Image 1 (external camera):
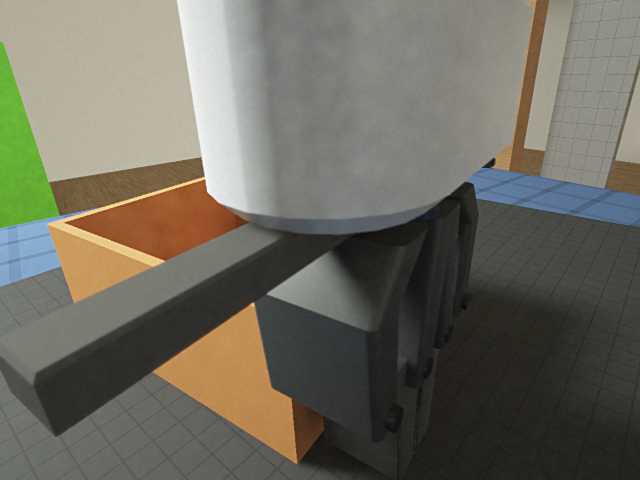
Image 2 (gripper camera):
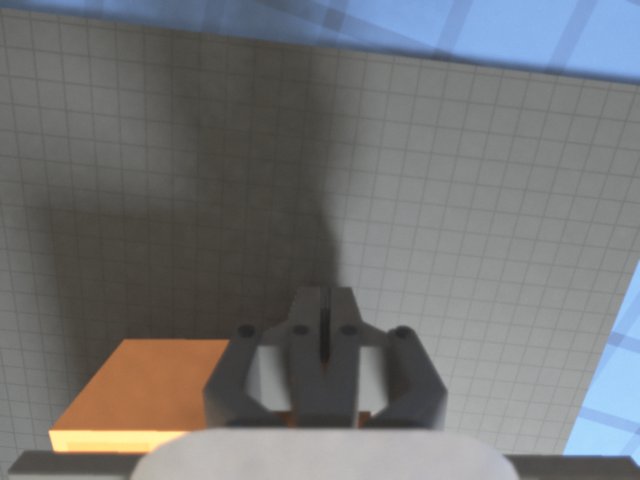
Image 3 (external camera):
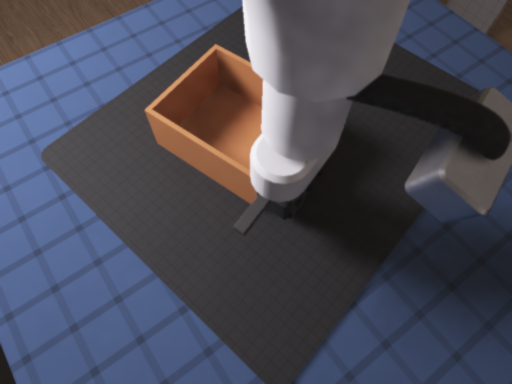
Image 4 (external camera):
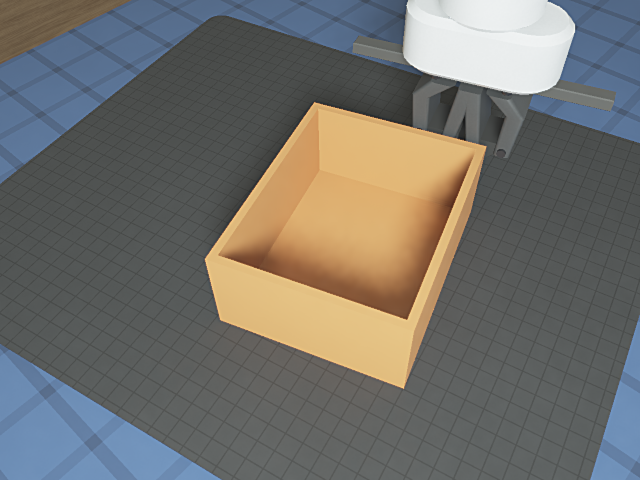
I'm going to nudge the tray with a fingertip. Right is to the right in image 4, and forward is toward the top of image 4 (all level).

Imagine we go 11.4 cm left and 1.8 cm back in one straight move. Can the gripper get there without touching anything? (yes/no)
no
